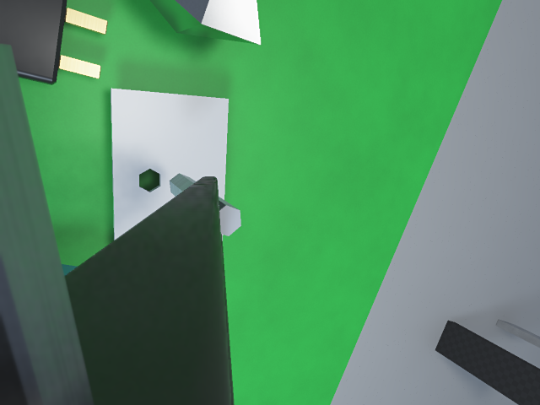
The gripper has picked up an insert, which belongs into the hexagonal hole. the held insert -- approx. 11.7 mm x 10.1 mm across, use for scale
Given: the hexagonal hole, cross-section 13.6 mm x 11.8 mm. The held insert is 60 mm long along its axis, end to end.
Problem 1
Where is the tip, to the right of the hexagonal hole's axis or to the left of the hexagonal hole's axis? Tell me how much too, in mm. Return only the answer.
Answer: 7 mm right

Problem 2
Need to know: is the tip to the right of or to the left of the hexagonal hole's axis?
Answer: Right

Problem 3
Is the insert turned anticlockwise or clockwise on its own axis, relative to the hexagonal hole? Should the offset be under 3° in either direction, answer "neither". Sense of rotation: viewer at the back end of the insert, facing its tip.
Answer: Anticlockwise

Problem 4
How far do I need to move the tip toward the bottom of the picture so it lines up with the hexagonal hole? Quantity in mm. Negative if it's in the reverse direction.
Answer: +3

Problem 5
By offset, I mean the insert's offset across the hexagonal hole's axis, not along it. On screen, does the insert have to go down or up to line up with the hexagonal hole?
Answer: Down

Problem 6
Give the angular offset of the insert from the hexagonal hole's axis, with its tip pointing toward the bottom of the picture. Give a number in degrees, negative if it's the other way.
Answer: -2

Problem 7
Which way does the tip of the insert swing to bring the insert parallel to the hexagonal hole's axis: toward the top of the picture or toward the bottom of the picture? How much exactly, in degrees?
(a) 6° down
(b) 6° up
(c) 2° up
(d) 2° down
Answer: d
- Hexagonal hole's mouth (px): (150, 180)
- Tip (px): (180, 184)
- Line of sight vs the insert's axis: 20°
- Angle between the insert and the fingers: 27°
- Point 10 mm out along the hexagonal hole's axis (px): (153, 183)
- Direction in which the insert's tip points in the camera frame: [-0.48, -0.25, 0.84]
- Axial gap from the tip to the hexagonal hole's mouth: 36 mm
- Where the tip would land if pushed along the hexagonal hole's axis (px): (162, 173)
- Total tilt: 2°
